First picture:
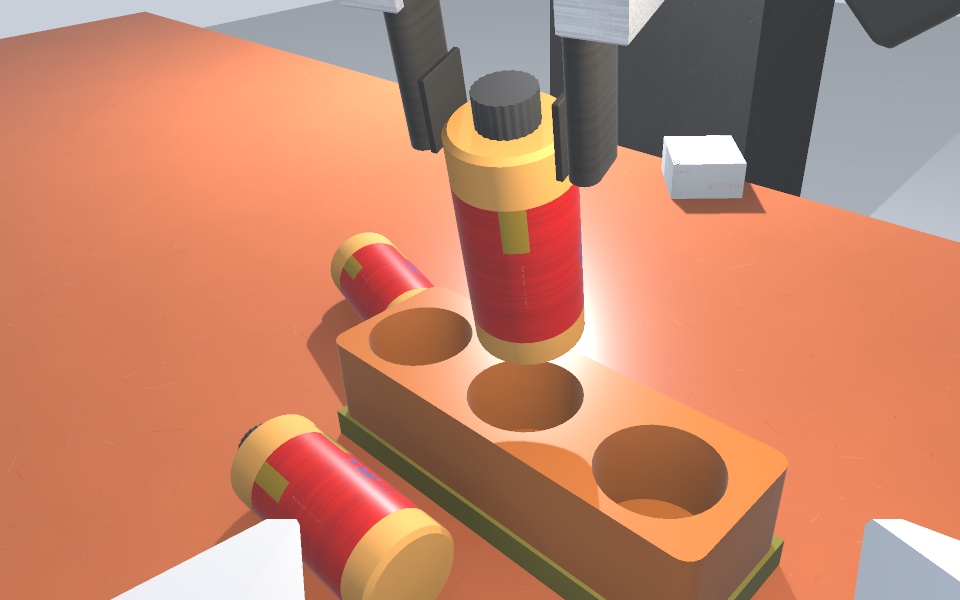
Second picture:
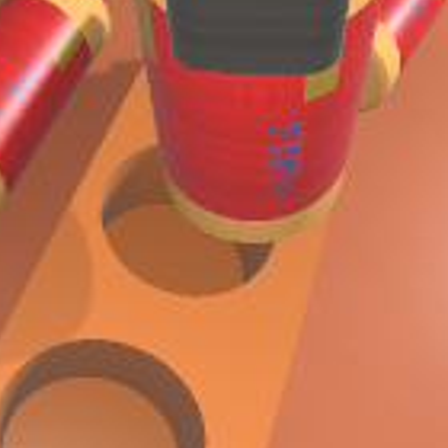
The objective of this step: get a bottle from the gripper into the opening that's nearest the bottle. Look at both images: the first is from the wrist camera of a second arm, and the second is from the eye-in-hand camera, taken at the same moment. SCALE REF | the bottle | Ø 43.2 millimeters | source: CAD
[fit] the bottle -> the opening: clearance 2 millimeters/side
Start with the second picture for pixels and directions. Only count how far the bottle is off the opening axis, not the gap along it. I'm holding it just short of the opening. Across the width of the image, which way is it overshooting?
To the right.
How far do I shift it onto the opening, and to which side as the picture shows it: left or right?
9.3 mm to the left
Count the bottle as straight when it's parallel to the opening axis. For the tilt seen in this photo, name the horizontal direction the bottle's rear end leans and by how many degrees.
Left, 12°
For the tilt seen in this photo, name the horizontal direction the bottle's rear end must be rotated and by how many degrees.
Right, 12°
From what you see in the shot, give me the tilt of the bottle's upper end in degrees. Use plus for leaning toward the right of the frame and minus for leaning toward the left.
-12°
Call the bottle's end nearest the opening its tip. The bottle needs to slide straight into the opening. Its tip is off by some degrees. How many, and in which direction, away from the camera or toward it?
7 degrees, away from the camera.
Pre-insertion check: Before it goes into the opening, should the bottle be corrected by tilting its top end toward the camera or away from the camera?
Its top end should be tilted 7° away from the camera.
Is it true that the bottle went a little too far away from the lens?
Yes
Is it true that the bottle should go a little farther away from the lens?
No
